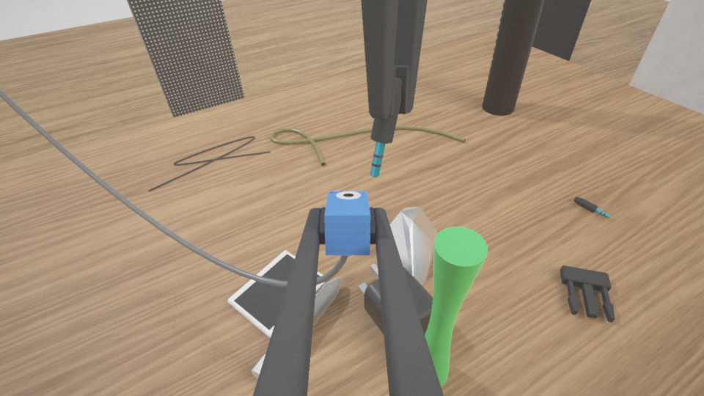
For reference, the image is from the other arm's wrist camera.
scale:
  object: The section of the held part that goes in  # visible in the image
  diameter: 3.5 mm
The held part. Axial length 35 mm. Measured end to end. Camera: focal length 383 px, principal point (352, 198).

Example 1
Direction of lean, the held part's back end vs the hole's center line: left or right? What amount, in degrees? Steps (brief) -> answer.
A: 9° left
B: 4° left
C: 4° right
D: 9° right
Tip at (374, 176)
20 mm back along its center line: (384, 123)
If it were straight, that would be at (375, 121)
The difference has a component of 9.1 px right
At about 2.86 px/mm, that's 9.1 / 2.86 = 3.2 mm
Its back end leans asin(3.2 / 20) = 9° that way, so its tip points left
Final answer: D
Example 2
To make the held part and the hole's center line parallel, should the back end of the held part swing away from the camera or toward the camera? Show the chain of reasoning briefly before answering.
If it were straight, the held part would be seen about 74° from end-on
It's seen about 69° from end-on
Its back end leans 74 - 69 = 5° toward the camera, so its tip points away from the camera
Final answer: away
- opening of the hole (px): (348, 195)
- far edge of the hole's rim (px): (348, 193)
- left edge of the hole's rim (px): (343, 195)
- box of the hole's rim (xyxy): [343, 193, 354, 197]
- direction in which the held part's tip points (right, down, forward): [-0.16, 0.89, 0.42]
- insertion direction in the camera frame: [0.00, 0.94, 0.33]
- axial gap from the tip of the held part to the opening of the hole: 8.0 mm
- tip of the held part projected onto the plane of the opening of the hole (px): (373, 196)
